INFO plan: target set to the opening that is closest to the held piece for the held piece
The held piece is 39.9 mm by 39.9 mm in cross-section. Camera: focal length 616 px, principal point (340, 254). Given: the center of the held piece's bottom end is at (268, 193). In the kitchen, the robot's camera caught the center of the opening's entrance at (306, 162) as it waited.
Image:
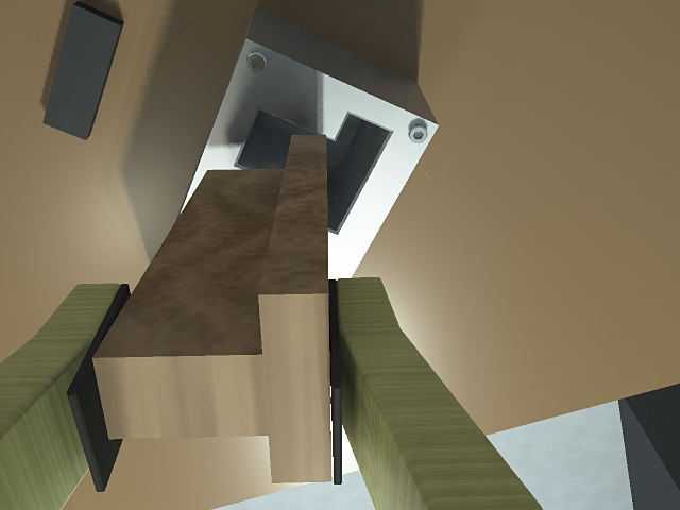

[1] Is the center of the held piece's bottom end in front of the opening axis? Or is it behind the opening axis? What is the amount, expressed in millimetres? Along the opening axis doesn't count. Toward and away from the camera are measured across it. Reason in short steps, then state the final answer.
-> Tip at (268, 193), opening at (306, 162)
Gap along the axis ≈ 14.3 mm
Pushed straight in, it lands at (270, 175)
Its miss has a component of 14.9 px away from the viewer
Scale that way ≈ 2.55 px/mm
Offset = 14.9 / 2.55 = 5.8 mm
So: Behind, 5.8 mm
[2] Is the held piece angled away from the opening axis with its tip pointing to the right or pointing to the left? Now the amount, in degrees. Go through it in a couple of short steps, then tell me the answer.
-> Tip at (268, 193)
50 mm back along its center line: (253, 253)
If it were straight, that would be at (260, 278)
The difference has a component of 7.6 px to the left
At about 3.74 px/mm, that's 7.6 / 3.74 = 2.0 mm
Its back end leans asin(2.0 / 50) = 2° that way, so its tip points to the right
So: Right, 2°
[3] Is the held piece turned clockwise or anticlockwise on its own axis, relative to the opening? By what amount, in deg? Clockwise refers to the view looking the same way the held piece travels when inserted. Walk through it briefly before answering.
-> Across its tip, its midline runs from (209, 194) to (327, 192)
Matched to the opening, that would run from (213, 169) to (322, 216)
So it's rolled about 25° anticlockwise
So: Anticlockwise, 25°
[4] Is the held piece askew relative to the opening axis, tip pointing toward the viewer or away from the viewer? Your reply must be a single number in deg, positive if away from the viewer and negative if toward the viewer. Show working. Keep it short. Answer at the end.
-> Tip at (268, 193)
50 mm back along its center line: (253, 253)
If it were straight, that would be at (260, 278)
The difference has a component of 23.7 px toward the viewer
At about 3.07 px/mm, that's 23.7 / 3.07 = 7.7 mm
Its back end leans asin(7.7 / 50) = 9° that way, so its tip points away from the viewer
So: 9
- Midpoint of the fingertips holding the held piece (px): (234, 326)
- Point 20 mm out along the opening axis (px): (306, 187)
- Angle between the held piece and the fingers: 6°
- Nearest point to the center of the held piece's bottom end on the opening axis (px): (306, 179)
